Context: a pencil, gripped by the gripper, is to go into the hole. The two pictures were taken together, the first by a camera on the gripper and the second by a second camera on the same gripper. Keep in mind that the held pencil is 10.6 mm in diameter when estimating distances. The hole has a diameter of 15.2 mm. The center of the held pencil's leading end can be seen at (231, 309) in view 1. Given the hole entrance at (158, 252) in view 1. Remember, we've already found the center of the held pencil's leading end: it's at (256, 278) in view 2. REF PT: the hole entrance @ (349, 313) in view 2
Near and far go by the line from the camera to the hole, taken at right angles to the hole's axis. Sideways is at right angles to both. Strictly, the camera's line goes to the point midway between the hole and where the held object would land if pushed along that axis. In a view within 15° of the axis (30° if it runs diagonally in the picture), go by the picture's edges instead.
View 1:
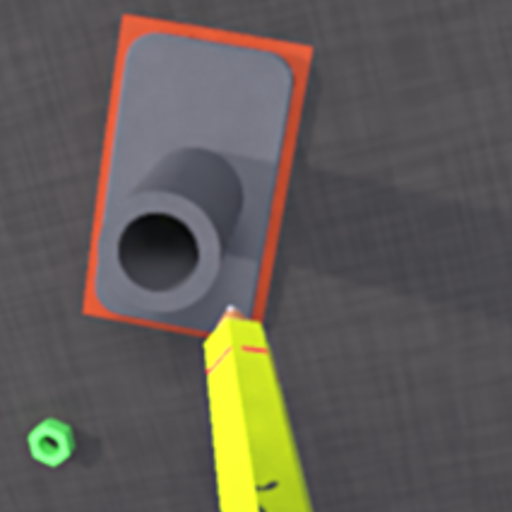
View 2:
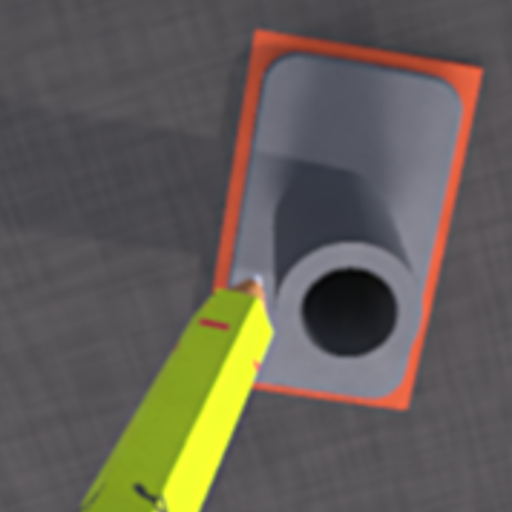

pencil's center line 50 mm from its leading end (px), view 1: (254, 438)
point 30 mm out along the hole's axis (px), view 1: (124, 306)
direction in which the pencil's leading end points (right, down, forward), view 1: [-0.08, -0.30, 0.95]
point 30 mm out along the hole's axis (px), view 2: (364, 396)
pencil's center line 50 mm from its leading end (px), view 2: (178, 431)
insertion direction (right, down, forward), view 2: [-0.01, -0.36, 0.93]
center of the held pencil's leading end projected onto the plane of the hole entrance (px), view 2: (256, 263)
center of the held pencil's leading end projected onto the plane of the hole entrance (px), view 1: (235, 297)
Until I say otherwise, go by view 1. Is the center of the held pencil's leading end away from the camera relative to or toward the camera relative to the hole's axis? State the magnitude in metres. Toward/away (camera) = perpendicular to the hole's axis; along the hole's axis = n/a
away, 0.001 m
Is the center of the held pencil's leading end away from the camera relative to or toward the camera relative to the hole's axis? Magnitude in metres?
away, 0.001 m
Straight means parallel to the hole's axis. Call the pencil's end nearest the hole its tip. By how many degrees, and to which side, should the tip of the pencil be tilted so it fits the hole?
9° to the right
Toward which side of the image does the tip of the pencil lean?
Left
